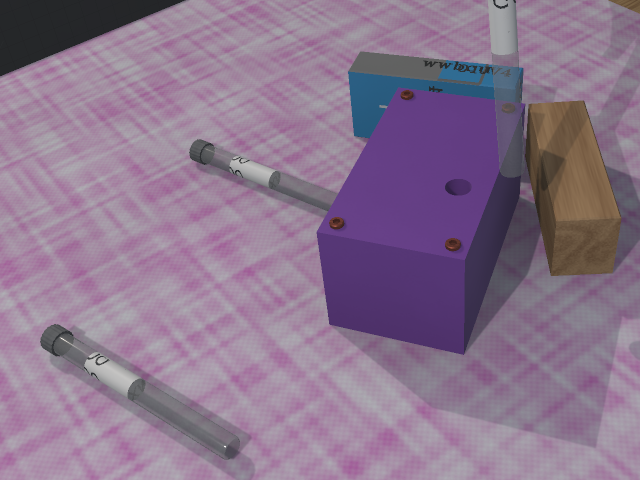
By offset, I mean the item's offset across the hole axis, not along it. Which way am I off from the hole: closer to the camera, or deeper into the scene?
Deeper into the scene.
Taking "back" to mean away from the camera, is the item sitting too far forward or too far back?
too far back
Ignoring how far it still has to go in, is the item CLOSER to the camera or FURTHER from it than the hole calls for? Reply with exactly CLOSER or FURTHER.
FURTHER
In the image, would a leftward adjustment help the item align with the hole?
Yes
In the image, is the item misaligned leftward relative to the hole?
No
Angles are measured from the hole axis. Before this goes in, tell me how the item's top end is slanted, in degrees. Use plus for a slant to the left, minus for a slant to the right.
+5°
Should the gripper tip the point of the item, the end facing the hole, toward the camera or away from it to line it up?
Away from it
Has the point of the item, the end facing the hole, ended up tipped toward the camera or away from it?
Toward the camera
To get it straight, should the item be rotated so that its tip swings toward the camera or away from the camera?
Away from the camera
